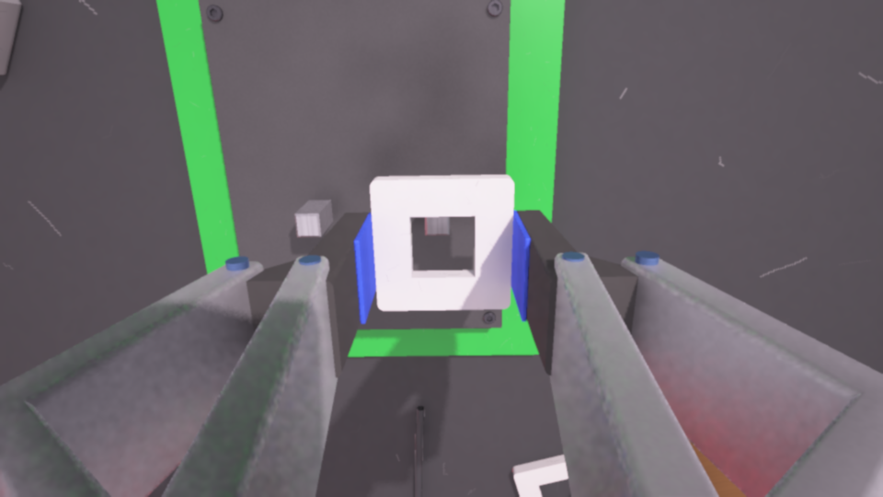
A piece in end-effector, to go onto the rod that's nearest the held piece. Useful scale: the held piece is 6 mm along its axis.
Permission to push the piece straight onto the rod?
Yes. It's lined up and straight, so push it straight on.
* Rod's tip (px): (437, 224)
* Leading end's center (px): (443, 241)
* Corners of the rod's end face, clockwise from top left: (426, 214), (447, 214), (447, 233), (427, 234)
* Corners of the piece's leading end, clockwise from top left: (372, 176), (511, 174), (507, 301), (380, 302)
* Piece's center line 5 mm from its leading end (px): (443, 246)
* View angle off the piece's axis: 19°
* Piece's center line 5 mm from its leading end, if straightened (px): (442, 246)
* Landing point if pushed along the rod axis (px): (443, 220)
